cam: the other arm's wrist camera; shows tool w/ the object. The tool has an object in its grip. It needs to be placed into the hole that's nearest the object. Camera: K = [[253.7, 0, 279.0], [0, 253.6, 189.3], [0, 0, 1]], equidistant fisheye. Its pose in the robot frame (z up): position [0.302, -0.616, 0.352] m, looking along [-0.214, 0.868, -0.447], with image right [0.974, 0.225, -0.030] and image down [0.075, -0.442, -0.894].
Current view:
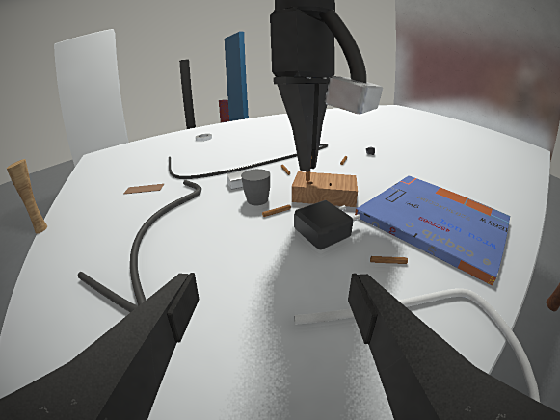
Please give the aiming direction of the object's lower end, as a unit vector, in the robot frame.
[-0.06, 0.16, -0.99]
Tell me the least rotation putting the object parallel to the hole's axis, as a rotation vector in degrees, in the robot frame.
[-9, -3, 0]
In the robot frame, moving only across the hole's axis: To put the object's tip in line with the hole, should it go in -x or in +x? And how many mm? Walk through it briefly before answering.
Move right ≈ 2.2 mm, along [0.99, 0.11, 0.00]
Move away from the camera ≈ -1.6 mm, along [-0.11, 0.99, 0.00]
x: 2.2 × 0.99 + -1.6 × -0.11 = 2.4 mm
=> +x, 2.4 mm
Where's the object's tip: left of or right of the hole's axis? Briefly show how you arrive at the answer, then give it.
Lower end at [307, 180], hole at [309, 182]
Gap along the axis ≈ 2.1 mm
Pushed straight in, it lands at [307, 182]
Its miss has a component of 2.1 px left
Scale that way ≈ 0.94 px/mm
Offset = 2.1 / 0.94 = 2.2 mm
=> Left
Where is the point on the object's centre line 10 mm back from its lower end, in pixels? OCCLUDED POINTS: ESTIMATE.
[308, 172]
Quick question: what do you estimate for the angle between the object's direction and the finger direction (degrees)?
12°
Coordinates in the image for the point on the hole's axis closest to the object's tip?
[309, 181]
